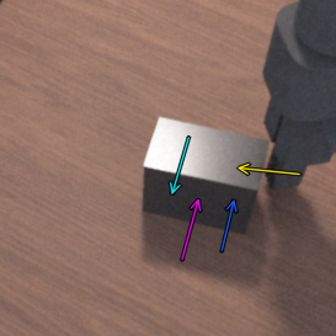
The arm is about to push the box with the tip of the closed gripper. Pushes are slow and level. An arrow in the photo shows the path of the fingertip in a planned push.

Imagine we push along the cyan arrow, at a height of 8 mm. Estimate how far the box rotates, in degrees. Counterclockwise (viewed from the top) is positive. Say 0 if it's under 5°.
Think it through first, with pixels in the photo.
The push goes from (188, 137) to (172, 193).
In the photo, it goes mostly down.
The center of mass is at (203, 177). Projected to the push's height, it's at (200, 192).
The push's line passes left of the center of mass.
Pushing down, left of the center of mass, turns it counterclockwise.
Answer: 35
